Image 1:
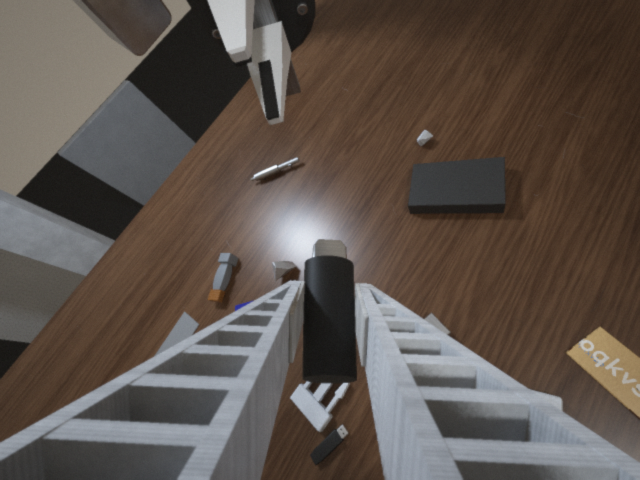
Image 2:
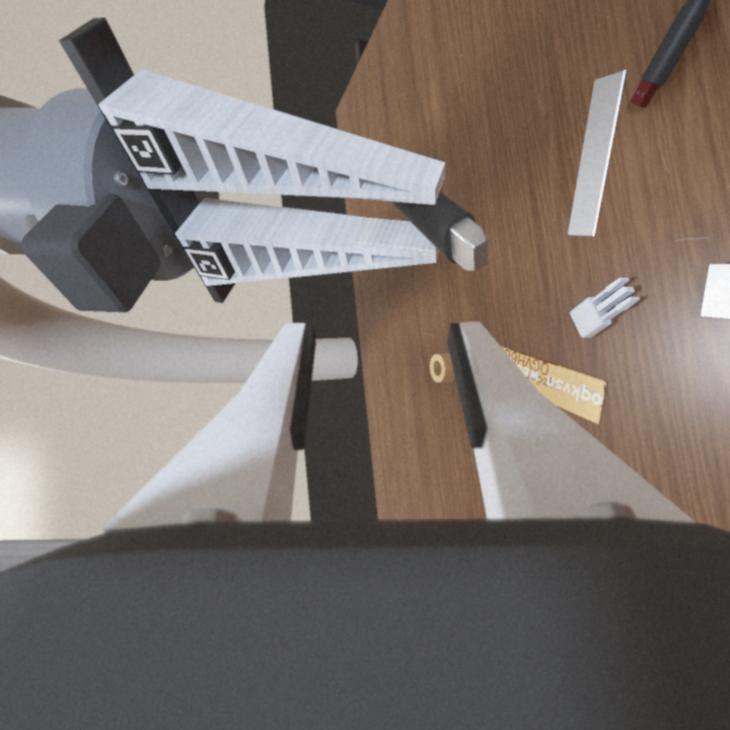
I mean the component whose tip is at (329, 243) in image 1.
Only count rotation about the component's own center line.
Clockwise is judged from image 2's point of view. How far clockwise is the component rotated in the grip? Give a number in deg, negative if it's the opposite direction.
-5

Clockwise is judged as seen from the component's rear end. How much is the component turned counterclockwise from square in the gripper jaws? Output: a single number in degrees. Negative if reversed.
-5

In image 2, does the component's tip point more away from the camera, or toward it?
toward
